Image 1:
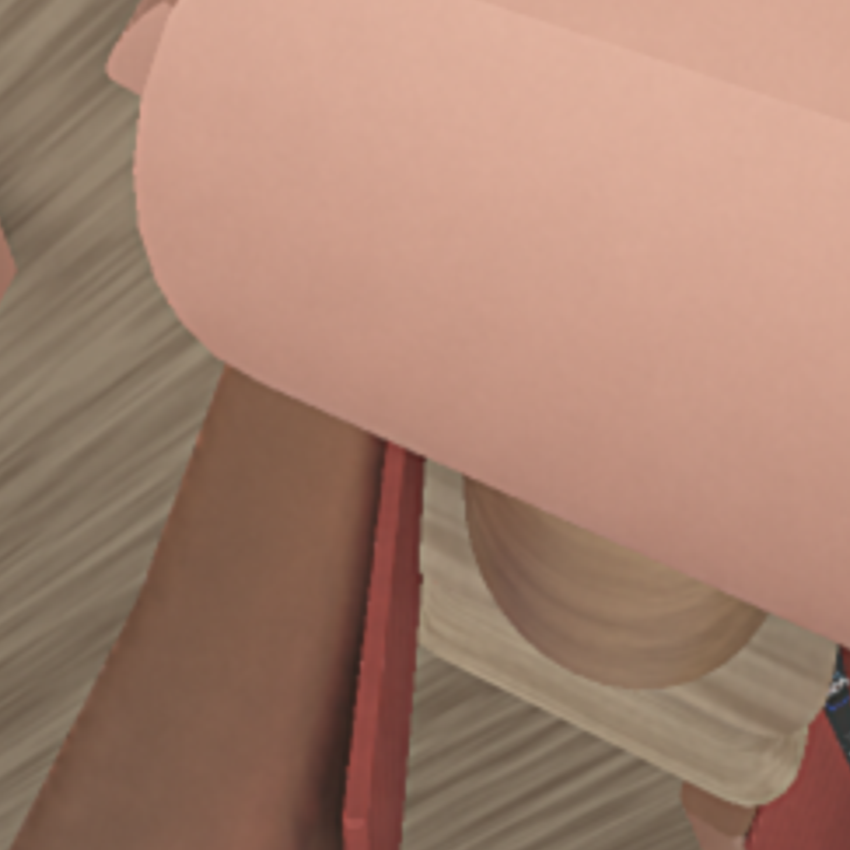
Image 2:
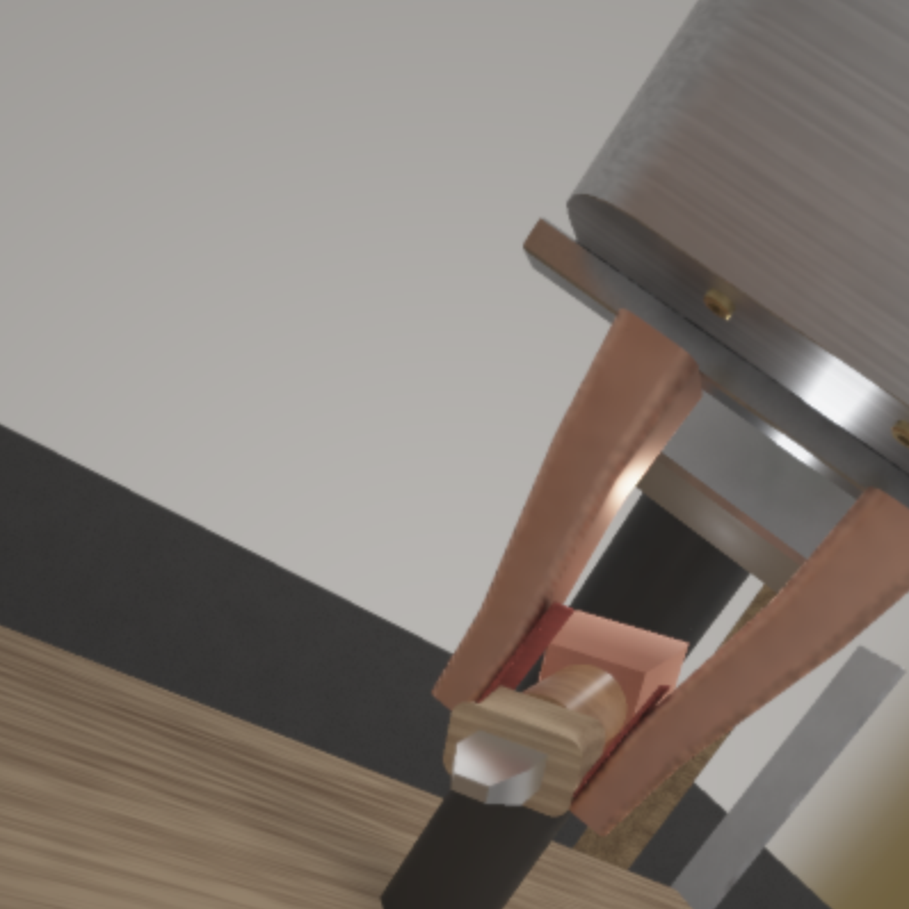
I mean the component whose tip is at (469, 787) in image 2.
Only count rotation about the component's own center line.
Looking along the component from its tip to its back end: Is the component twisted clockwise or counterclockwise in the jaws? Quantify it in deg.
21.5° counterclockwise
